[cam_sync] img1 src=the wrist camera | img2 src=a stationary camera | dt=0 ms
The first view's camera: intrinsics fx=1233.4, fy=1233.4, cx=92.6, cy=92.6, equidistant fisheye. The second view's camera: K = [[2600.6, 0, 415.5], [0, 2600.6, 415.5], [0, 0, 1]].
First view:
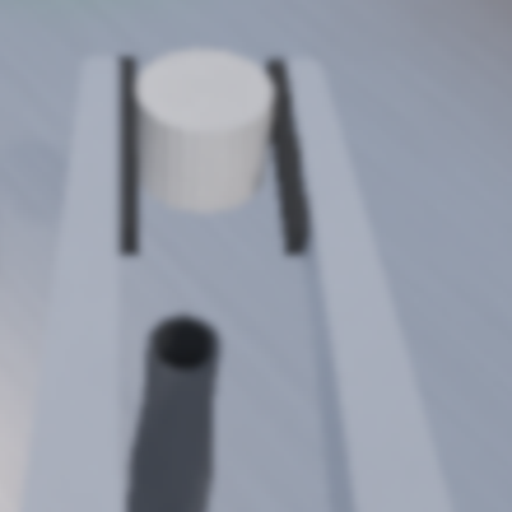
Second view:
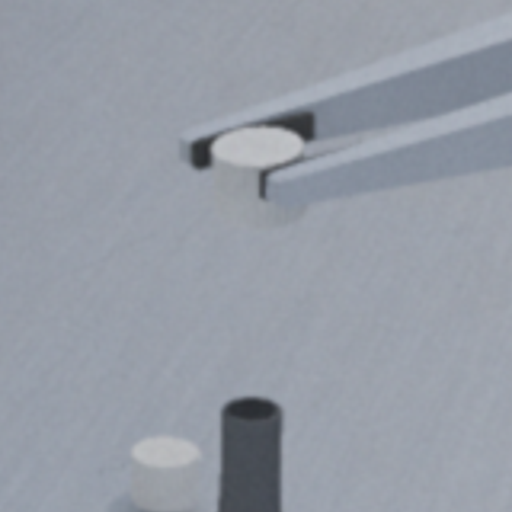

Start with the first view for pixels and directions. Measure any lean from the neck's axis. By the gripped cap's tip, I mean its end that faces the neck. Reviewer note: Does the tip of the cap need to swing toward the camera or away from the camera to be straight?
The tip needs to swing 6° away from the camera.
